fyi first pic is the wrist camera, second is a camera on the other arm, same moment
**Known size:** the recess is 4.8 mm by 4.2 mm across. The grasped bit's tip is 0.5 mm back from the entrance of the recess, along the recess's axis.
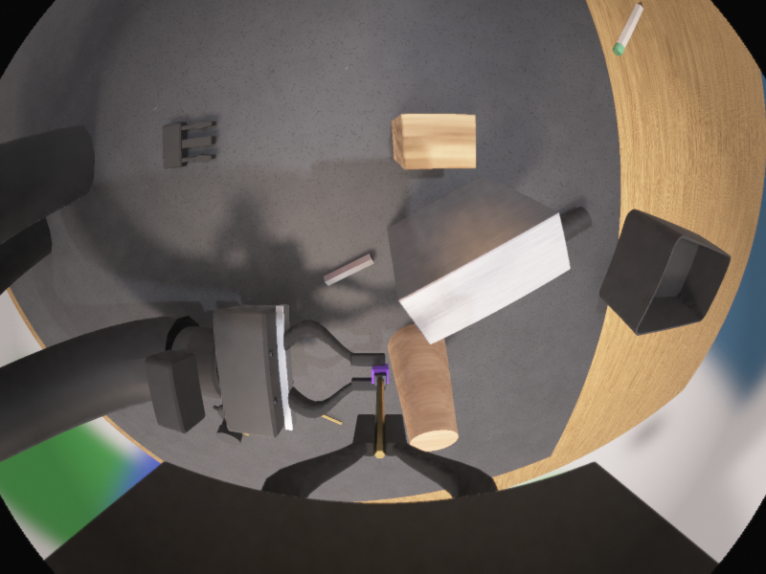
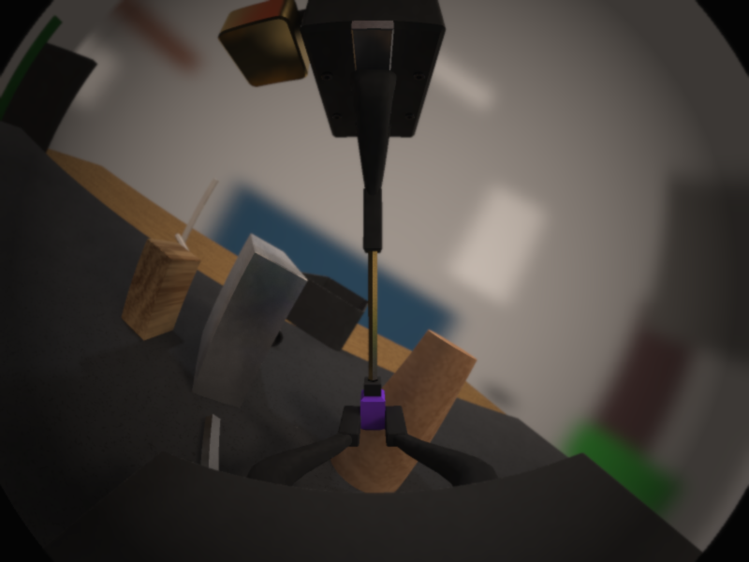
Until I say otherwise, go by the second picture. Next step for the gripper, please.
It's lined up and straight, so slide it straight in.

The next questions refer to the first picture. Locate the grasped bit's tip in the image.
(380, 380)

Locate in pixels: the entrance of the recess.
(380, 380)

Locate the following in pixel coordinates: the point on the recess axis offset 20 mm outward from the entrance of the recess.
(380, 392)

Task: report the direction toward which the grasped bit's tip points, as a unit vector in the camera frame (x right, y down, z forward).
[-0.01, -0.01, 1.00]

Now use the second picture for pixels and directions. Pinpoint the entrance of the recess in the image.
(372, 379)

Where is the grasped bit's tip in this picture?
(372, 378)

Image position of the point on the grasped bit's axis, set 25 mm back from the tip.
(372, 322)

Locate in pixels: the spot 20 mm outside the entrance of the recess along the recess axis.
(372, 335)

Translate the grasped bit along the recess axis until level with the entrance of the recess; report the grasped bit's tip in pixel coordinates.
(372, 379)

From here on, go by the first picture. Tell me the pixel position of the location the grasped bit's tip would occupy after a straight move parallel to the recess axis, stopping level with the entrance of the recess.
(380, 380)

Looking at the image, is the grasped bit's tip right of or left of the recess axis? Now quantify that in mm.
0 mm
